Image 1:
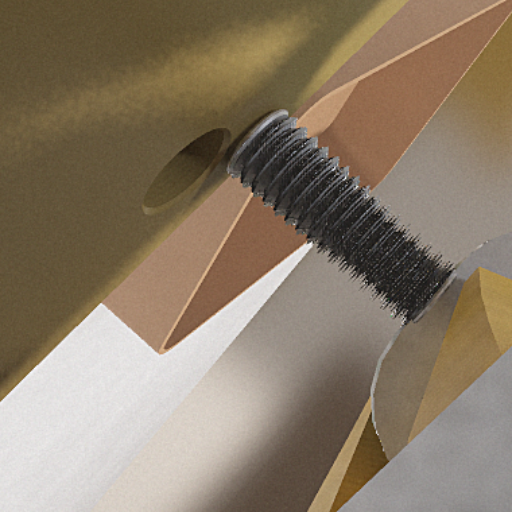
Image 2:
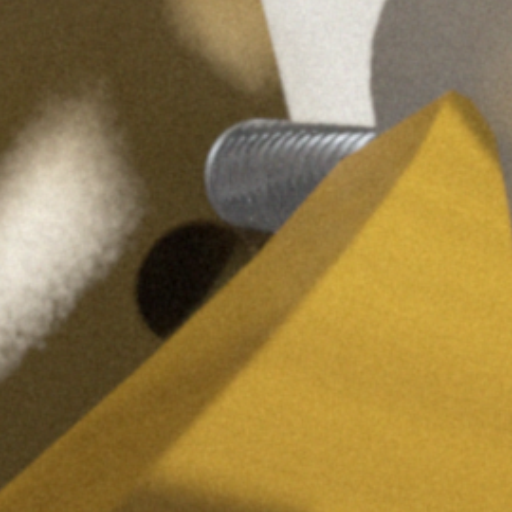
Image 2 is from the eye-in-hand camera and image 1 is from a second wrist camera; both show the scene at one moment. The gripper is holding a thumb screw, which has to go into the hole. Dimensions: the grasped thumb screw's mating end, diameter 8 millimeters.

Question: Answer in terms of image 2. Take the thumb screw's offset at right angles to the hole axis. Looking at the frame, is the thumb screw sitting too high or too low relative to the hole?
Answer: Too high
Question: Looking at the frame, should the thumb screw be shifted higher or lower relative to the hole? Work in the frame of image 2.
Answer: Lower
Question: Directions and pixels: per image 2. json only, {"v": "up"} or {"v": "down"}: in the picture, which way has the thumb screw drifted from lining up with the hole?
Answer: {"v": "up"}
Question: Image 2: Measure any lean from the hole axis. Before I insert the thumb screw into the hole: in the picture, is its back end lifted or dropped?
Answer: Lifted
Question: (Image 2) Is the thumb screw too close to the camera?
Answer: No.
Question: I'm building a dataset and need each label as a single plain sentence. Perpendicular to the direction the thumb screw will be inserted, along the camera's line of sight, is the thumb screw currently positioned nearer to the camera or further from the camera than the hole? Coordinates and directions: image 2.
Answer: It is positioned further from the camera.
